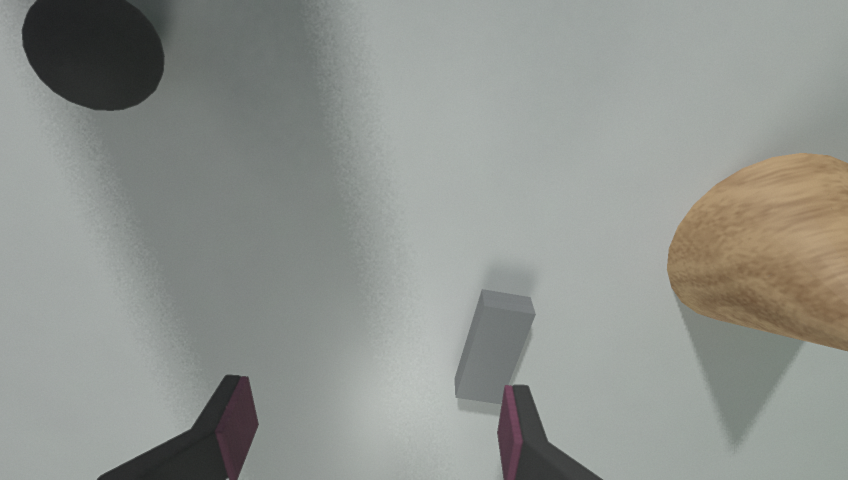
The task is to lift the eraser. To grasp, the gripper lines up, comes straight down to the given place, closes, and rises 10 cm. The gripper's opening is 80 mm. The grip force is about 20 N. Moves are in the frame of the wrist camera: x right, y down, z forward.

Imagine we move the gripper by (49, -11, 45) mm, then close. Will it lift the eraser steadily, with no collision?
No.
